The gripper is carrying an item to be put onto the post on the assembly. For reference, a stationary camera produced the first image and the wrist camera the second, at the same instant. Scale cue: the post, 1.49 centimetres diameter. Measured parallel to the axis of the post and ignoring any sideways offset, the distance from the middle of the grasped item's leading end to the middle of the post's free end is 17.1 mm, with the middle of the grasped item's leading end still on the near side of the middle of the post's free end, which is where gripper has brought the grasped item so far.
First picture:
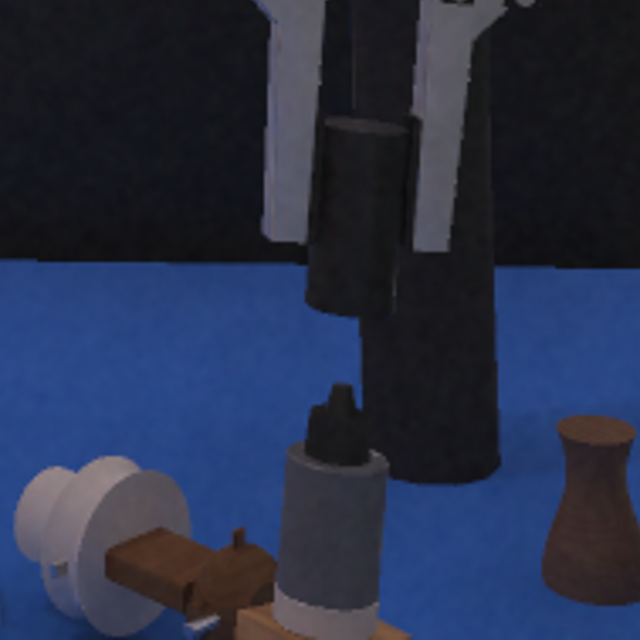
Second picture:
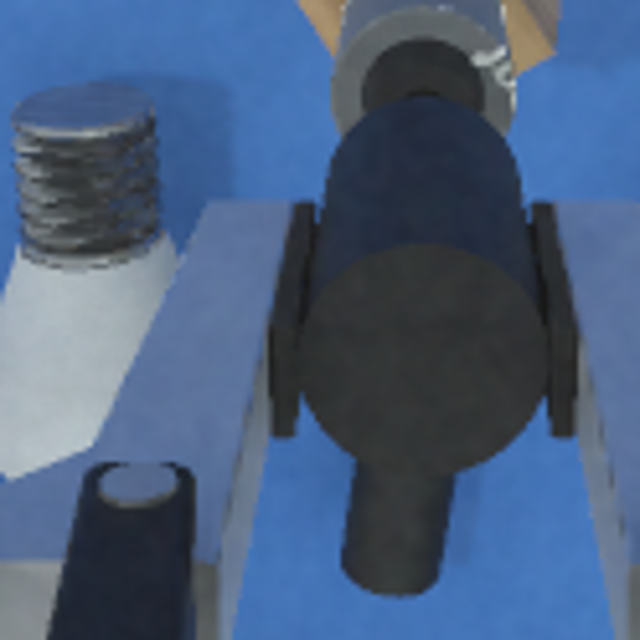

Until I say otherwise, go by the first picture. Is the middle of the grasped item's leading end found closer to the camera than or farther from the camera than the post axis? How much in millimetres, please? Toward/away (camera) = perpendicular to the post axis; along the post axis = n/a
0.0 mm
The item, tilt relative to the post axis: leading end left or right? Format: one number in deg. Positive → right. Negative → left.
0
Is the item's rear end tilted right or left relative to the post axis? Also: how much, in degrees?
0°
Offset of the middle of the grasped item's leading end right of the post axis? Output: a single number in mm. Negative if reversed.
0.0
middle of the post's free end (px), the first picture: (342, 385)
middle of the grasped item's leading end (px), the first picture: (349, 307)
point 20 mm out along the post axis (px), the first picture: (350, 294)
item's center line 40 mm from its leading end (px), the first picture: (363, 126)
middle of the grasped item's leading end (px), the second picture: (423, 188)
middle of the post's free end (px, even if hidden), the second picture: (423, 136)
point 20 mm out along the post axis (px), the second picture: (423, 198)
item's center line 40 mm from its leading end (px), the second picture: (423, 360)
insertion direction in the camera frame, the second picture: [0.00, -0.17, 0.99]
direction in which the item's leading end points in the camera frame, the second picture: [0.00, -0.17, 0.99]
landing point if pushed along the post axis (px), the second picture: (423, 136)
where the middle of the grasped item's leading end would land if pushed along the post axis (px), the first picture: (342, 385)
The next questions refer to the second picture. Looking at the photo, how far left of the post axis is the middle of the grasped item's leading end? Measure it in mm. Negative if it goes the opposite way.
0.0
